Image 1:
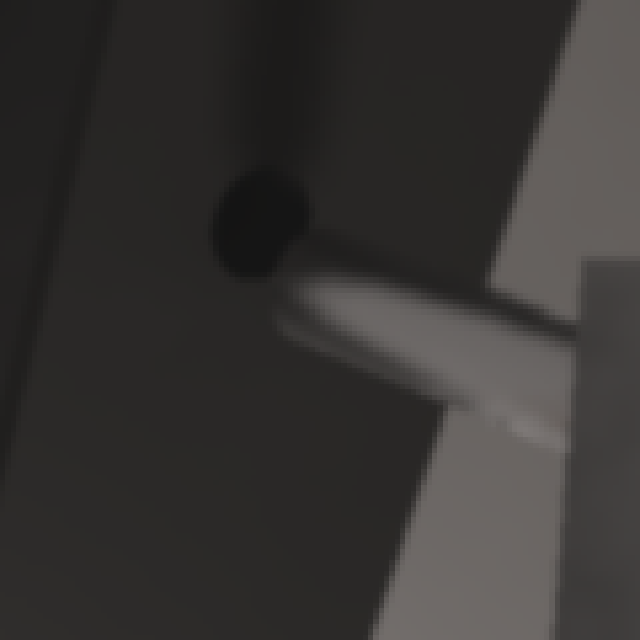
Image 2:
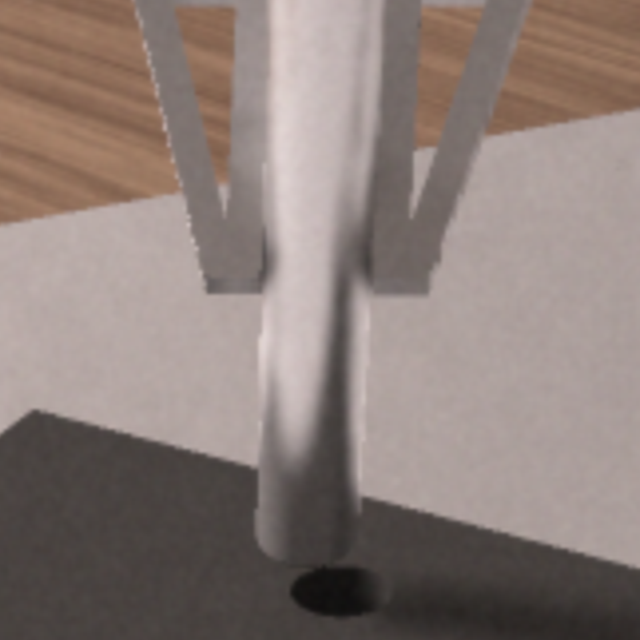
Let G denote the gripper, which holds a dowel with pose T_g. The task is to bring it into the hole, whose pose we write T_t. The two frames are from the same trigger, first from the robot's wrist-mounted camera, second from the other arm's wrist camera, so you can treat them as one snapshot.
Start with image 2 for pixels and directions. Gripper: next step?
Swing the dowel's back end 8.5° away from the viewer, pivoting on its leading end. Shift the dowel 2.9 mm to the right. Then slide it straight in.

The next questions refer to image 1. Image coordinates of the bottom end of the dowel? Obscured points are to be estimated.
[303, 280]

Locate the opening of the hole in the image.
[262, 224]

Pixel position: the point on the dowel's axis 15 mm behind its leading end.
[463, 342]

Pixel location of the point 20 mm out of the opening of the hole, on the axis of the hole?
[443, 324]

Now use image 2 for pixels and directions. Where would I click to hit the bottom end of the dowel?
[306, 546]

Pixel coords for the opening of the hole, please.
[341, 591]

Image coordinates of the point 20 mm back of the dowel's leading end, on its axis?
[314, 336]

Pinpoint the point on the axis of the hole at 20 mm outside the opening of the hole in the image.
[348, 365]

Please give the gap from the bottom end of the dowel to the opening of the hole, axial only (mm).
4.2

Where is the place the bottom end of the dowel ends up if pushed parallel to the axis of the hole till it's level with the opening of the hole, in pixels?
[305, 591]

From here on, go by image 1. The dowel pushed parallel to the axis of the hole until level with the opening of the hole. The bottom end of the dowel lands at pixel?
[269, 260]

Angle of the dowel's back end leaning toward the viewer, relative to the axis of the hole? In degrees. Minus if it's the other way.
-5.7

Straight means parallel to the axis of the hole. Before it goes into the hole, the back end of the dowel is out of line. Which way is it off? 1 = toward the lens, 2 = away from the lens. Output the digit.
2
